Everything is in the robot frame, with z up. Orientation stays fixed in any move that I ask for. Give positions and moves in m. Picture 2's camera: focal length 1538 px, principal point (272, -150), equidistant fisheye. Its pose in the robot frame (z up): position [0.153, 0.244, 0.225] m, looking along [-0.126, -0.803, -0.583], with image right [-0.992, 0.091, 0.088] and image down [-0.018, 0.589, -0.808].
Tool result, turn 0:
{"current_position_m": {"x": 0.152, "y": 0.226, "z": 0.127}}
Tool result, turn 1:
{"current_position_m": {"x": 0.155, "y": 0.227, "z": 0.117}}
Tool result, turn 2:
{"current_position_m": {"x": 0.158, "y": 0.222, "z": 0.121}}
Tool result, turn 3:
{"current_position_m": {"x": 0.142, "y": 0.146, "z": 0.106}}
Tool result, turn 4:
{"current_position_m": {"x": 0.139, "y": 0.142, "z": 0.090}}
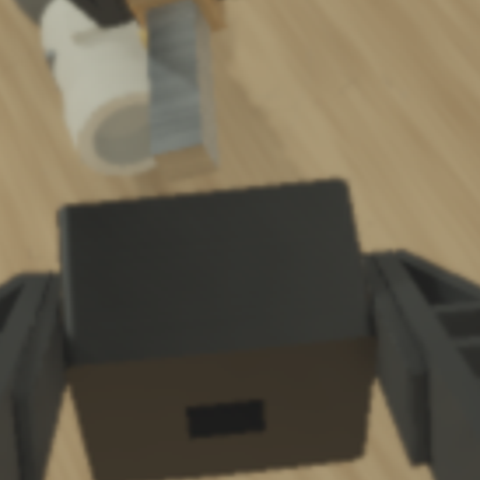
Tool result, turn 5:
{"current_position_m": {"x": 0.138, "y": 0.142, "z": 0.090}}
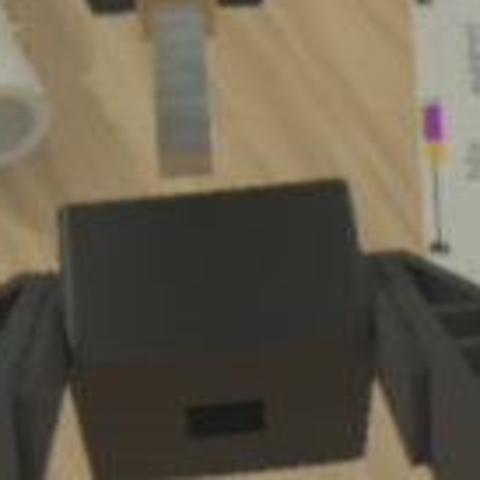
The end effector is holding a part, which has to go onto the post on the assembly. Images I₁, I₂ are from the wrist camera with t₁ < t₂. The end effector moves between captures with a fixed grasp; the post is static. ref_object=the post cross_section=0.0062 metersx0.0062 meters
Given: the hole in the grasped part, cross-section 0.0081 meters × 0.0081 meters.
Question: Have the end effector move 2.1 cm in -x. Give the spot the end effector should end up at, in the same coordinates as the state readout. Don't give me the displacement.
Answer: {"x": 0.117, "y": 0.142, "z": 0.090}

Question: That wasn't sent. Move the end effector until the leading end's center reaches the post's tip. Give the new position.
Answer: {"x": 0.140, "y": 0.128, "z": 0.092}
